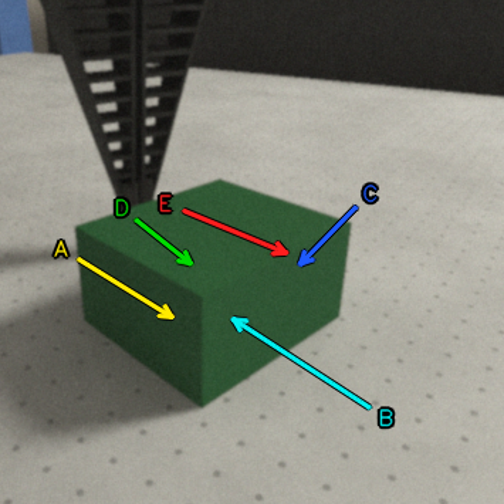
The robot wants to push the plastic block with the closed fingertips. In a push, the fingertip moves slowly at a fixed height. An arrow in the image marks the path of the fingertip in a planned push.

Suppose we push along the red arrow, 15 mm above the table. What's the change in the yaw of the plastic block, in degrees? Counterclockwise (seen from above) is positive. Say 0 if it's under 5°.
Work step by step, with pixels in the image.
The push goes from [184, 210] to [285, 252].
In the image, it goes mostly right.
The center of mass is at [212, 273]. Projected to the push's height, it's at [212, 278].
The push's line passes above the center of mass.
Pushing right, above the center of mass, turns it clockwise.
Answer: -38
